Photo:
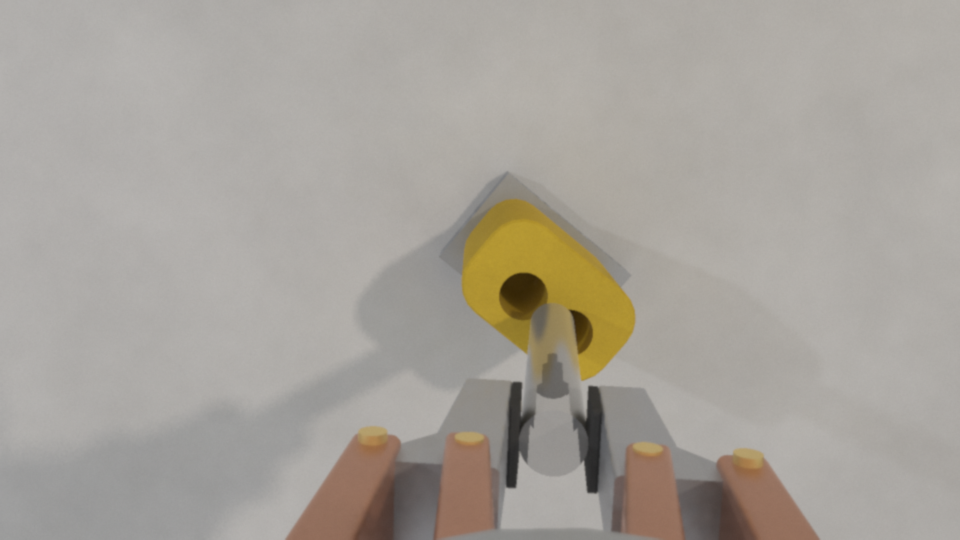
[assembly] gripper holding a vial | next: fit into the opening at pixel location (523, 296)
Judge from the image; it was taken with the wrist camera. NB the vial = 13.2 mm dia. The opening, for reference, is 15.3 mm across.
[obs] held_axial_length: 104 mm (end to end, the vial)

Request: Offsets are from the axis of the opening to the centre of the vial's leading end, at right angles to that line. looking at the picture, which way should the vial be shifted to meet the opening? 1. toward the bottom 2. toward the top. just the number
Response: 2
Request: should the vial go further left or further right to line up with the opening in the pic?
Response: further left
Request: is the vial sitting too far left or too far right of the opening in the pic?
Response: too far right
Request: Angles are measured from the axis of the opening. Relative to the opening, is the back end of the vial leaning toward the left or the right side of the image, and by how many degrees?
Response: Toward the left side, 5 degrees
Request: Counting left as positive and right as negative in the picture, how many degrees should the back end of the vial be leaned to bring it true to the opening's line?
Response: -5°
